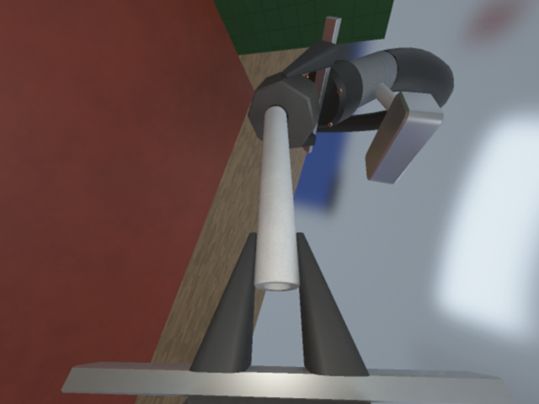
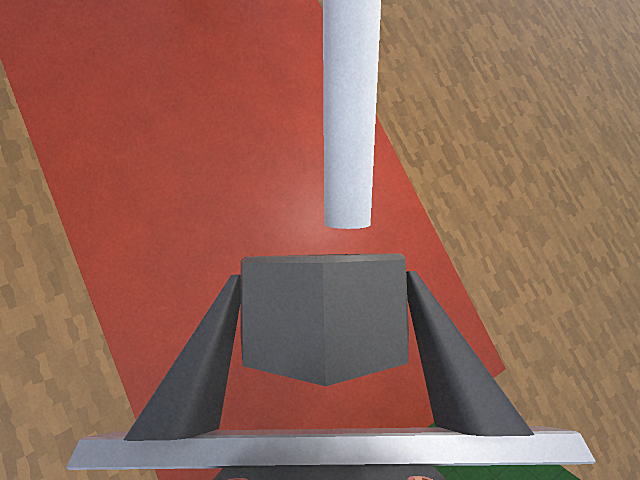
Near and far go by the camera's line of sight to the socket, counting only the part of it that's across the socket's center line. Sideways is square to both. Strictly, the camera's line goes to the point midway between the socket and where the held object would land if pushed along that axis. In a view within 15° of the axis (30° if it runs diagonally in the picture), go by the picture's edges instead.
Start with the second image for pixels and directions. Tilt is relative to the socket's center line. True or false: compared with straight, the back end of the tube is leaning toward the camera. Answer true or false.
true

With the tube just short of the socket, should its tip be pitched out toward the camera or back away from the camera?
Out toward the camera

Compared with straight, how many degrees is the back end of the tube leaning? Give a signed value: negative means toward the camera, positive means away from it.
-18°

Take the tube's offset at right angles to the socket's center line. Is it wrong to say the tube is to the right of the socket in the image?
No

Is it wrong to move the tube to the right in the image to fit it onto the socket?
Yes

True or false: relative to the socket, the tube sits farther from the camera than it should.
False

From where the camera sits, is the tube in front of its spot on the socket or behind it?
in front

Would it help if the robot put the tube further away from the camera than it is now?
Yes

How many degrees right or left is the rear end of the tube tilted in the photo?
2° right.

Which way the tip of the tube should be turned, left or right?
It should be turned to the right.

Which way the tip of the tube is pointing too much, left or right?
It points too much to the left.
